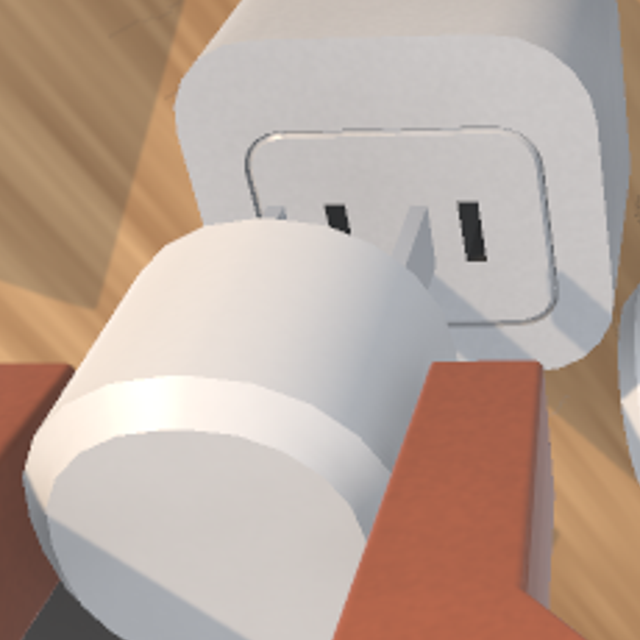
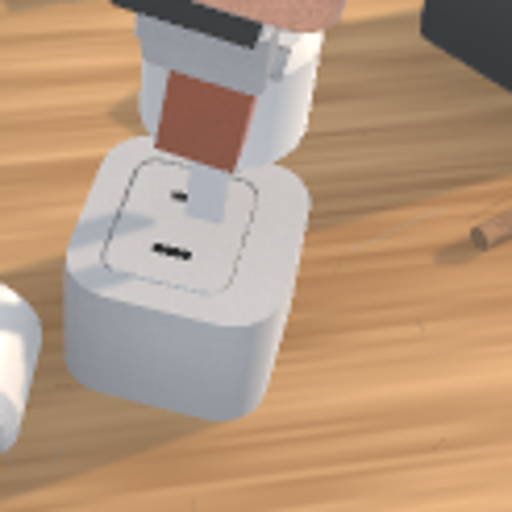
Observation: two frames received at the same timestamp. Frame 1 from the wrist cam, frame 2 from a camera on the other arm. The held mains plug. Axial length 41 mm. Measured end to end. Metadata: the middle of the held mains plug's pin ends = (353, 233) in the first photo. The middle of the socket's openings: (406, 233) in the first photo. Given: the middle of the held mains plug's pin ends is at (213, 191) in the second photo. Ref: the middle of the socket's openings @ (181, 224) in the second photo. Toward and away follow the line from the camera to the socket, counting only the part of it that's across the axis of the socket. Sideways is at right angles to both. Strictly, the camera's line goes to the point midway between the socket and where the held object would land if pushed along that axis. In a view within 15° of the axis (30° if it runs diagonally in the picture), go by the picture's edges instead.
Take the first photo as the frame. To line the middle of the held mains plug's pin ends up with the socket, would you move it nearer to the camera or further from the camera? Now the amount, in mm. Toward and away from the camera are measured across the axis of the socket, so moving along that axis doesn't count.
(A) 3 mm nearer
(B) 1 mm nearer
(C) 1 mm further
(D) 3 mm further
D

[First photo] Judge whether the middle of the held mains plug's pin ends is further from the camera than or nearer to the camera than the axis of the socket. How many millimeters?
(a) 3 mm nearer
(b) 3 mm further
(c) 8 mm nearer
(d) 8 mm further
a

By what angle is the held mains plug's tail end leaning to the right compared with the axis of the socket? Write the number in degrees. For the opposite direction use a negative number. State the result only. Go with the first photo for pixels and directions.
0

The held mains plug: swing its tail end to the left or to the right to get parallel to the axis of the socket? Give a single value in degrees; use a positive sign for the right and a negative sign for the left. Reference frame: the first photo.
0

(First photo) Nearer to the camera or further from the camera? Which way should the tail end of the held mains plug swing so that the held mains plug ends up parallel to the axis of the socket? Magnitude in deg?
0°

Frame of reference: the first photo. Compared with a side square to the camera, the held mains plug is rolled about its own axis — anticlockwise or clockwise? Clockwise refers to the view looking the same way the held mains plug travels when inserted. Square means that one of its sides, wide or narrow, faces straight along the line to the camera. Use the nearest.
anticlockwise
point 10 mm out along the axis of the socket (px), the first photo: (385, 291)
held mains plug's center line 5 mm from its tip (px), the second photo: (216, 171)
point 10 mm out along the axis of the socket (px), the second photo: (185, 185)
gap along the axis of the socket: 7 mm
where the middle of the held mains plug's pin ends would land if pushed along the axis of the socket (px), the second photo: (210, 220)
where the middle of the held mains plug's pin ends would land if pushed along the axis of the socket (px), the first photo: (371, 193)
